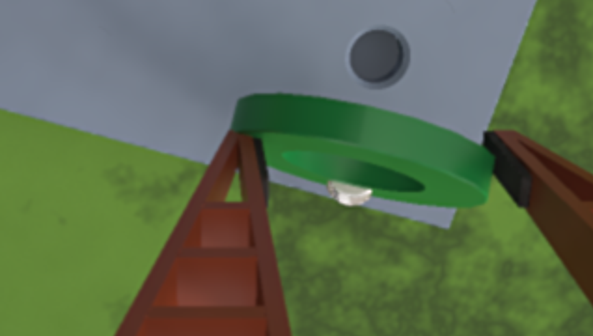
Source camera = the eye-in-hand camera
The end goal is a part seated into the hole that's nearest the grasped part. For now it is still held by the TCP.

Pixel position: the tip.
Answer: (350, 179)

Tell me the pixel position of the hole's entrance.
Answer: (378, 57)

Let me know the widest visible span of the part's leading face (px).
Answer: 52

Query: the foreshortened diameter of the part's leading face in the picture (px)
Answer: 50

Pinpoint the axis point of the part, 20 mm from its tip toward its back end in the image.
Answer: (355, 160)

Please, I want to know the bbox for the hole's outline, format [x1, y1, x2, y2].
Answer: [350, 30, 405, 84]

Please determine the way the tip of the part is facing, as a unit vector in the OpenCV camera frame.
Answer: [0.14, 0.31, 0.94]

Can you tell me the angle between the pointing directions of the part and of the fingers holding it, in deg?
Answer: 36

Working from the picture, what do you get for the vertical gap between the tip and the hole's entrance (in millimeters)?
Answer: 5

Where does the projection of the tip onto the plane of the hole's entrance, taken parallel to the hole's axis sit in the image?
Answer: (344, 170)

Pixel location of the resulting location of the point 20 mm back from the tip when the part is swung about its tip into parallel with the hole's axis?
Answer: (381, 222)

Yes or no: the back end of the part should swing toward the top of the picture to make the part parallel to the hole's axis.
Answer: No

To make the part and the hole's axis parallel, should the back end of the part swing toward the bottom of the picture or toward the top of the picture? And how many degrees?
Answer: 30° down

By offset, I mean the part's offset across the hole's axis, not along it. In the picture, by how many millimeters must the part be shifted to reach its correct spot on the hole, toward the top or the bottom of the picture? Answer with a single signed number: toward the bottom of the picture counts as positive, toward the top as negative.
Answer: -22 mm

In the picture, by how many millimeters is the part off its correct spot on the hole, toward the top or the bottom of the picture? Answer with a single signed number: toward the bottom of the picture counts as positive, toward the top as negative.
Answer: +22 mm

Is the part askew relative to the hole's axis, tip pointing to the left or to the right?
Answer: Right

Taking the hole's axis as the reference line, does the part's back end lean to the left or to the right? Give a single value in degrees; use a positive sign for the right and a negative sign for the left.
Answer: -12

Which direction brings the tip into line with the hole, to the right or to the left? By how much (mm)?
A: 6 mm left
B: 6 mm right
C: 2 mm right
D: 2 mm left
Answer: B
